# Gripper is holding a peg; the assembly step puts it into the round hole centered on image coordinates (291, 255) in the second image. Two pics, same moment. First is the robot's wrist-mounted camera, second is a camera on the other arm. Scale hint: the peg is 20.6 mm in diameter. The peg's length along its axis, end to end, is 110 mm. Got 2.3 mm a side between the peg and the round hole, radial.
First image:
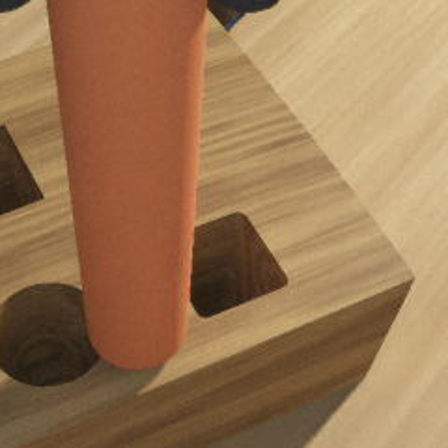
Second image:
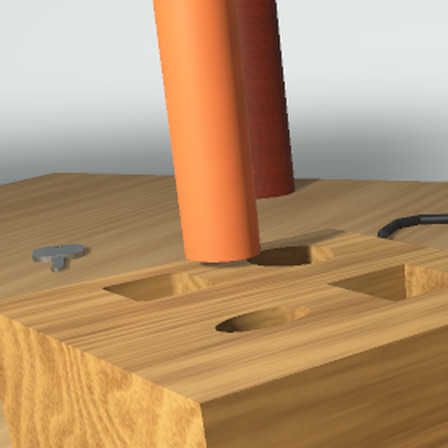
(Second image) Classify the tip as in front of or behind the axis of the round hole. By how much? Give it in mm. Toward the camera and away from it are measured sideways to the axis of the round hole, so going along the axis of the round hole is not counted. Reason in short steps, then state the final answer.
The second image: tip at [223, 253], round hole at [291, 255]
The first image: tip at [137, 325], round hole at [47, 332]
Let g be the gap along the axis, d the offset away from the second image's camera, and s the offset to the right in the second image
s ≈ -18.5 mm
In the second image it looks 2.0 mm out along the axis: 0.98 g + 0.22 d + 0.01 s = 2.0
In the first image it looks -1.5 mm out along the axis: 0.5 g - 0.82 d + 0.27 s = -1.5
Solving: g = 2.8 mm, d = -2.6 mm
=> In front, 2.6 mm

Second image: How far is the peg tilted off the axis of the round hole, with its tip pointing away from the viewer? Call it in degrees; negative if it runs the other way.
0

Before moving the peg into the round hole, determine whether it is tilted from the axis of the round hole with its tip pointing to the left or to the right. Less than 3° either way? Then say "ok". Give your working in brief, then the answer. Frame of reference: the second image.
Tip at [223, 253]
50 mm back along its center line: [201, 59]
If it were straight, that would be at [197, 60]
The difference has a component of 3.8 px to the right
At about 3.97 px/mm, that's 3.8 / 3.97 = 1.0 mm
Its upper end leans asin(1.0 / 50) = 1° that way, so its tip points to the left
=> ok
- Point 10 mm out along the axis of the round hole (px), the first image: [43, 308]
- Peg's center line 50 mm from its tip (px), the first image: [132, 166]
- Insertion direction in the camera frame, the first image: [0.01, 0.40, 0.92]
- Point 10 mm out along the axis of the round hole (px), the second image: [287, 220]
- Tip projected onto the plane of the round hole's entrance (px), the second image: [224, 263]
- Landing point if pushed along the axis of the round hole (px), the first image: [137, 331]

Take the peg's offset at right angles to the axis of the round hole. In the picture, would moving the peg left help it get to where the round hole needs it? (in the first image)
Yes
